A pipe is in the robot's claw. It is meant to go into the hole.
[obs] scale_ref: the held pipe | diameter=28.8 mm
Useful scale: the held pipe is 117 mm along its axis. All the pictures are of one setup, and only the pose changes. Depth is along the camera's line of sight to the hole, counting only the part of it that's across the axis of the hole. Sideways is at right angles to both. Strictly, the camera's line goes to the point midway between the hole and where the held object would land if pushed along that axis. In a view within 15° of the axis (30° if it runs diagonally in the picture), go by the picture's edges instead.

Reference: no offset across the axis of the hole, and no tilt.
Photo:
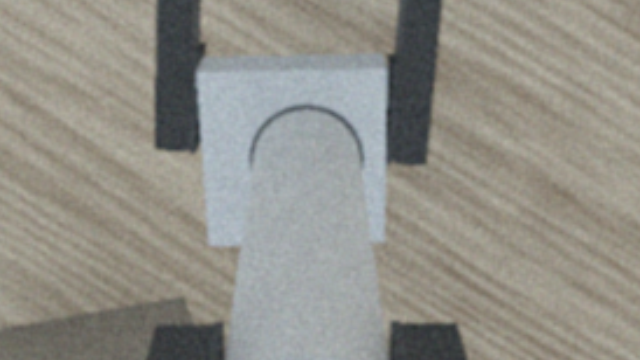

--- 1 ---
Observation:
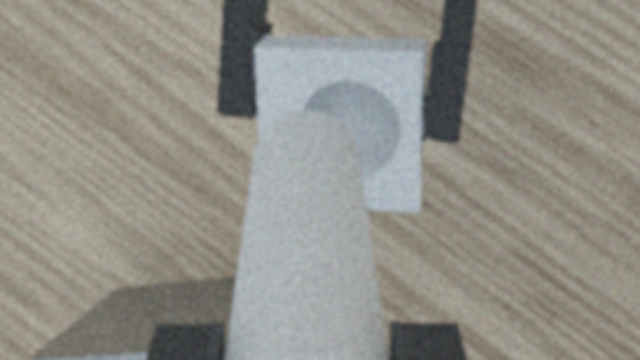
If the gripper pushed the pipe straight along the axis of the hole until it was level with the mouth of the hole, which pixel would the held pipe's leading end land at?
[324, 122]

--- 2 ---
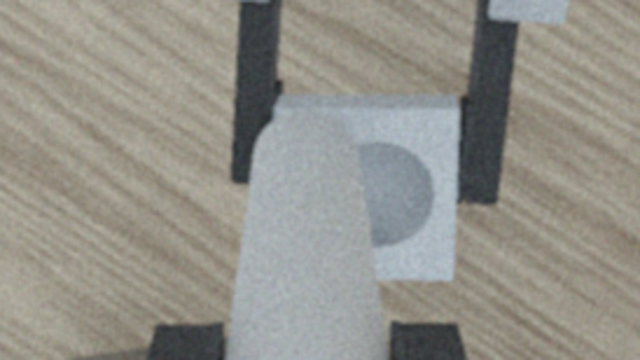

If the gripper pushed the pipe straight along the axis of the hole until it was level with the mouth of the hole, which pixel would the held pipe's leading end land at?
[307, 157]

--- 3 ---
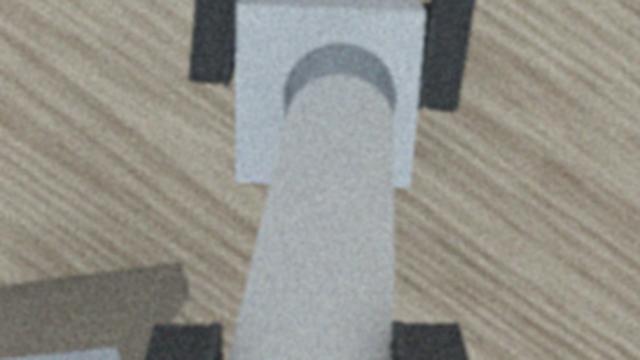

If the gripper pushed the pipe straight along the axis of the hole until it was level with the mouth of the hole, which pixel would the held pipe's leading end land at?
[338, 113]

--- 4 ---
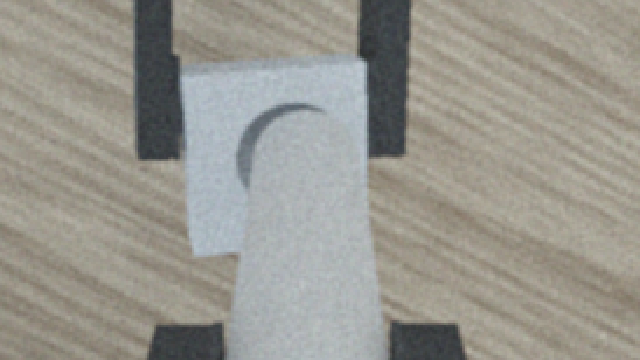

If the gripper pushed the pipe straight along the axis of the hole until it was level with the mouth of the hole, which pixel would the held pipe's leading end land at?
[303, 156]

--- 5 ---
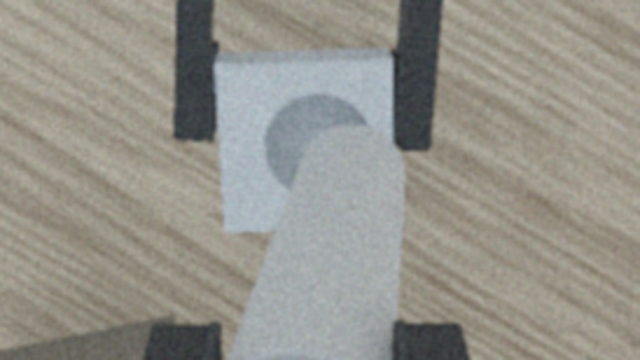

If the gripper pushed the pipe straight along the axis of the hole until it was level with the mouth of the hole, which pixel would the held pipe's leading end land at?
[347, 154]

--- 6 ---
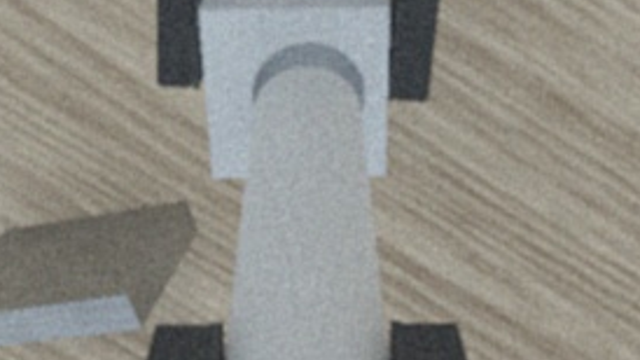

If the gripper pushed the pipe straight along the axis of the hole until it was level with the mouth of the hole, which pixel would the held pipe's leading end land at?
[307, 98]

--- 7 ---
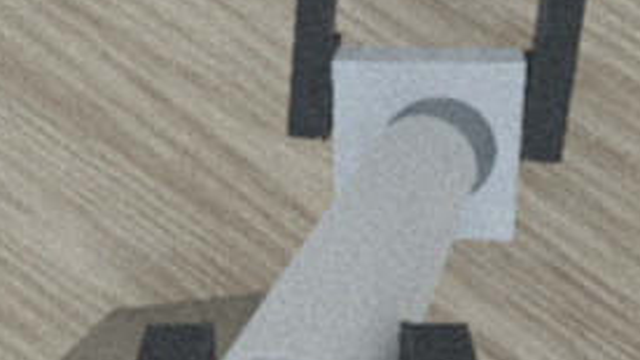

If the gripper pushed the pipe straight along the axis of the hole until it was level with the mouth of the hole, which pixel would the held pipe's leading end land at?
[422, 161]
